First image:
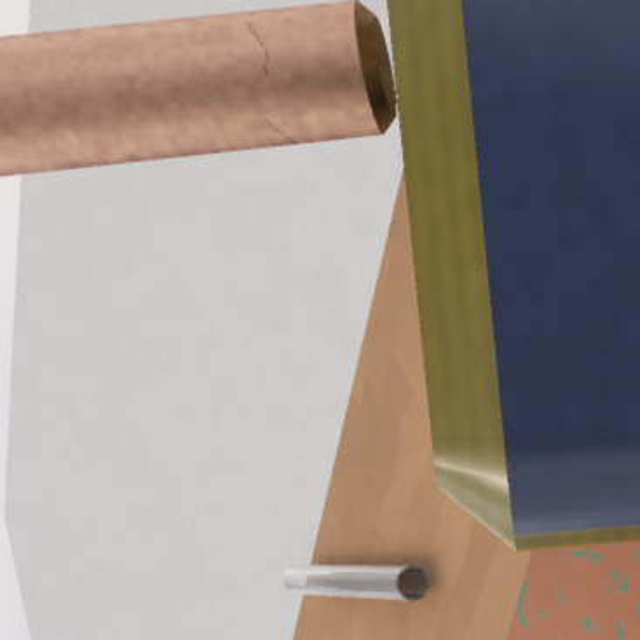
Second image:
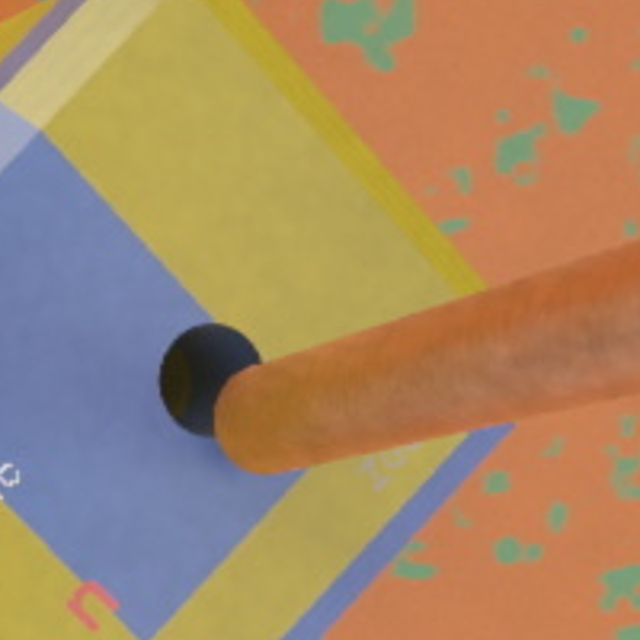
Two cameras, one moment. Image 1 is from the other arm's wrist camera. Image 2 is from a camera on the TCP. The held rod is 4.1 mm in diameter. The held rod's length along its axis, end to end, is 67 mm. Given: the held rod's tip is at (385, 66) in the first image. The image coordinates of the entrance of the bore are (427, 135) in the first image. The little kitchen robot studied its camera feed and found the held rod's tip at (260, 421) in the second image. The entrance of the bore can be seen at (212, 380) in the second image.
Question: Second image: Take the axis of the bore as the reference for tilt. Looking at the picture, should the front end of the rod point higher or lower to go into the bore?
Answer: higher

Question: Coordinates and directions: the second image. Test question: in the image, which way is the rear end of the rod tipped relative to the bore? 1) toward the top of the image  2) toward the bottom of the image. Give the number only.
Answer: 1

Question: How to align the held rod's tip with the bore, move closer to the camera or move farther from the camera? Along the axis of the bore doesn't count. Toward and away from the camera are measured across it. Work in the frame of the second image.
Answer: Closer

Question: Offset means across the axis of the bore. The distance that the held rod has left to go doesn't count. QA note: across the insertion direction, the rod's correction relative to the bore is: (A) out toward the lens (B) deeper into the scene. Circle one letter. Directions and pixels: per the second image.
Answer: A

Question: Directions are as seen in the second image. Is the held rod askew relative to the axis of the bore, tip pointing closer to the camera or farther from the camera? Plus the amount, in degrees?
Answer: Closer, 1°

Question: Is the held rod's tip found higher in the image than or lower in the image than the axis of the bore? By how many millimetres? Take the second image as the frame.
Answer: Lower, 1.5 mm
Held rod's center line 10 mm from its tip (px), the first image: (62, 101)
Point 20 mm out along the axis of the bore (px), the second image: (419, 374)
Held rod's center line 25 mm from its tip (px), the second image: (554, 341)
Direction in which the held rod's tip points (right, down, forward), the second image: [-0.32, -0.09, 0.94]
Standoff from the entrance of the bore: 1.1 mm
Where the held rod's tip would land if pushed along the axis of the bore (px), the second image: (250, 421)
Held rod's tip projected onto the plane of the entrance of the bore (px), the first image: (420, 66)
